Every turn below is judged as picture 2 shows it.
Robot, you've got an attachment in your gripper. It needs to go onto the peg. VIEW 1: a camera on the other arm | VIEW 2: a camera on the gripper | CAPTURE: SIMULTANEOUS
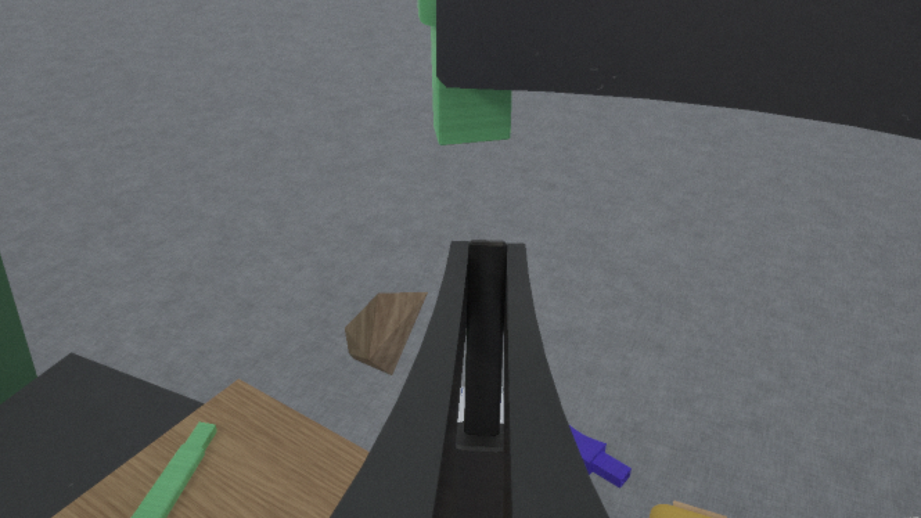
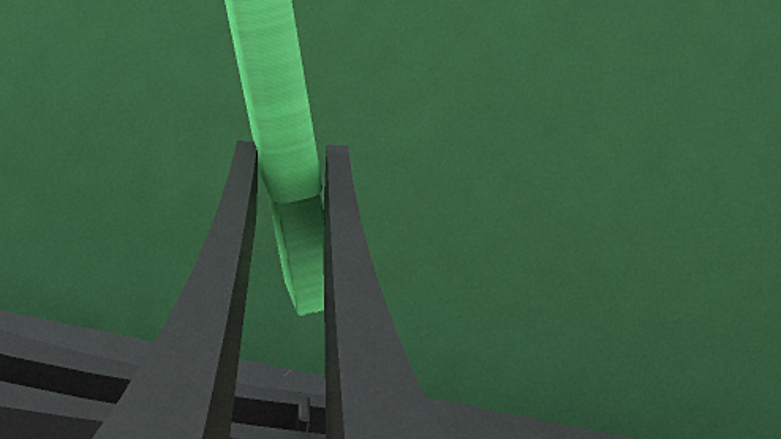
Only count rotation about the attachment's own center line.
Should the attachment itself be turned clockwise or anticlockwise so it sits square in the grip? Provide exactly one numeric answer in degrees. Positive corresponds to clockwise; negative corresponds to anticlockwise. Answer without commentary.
13

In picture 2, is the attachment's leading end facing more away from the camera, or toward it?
away
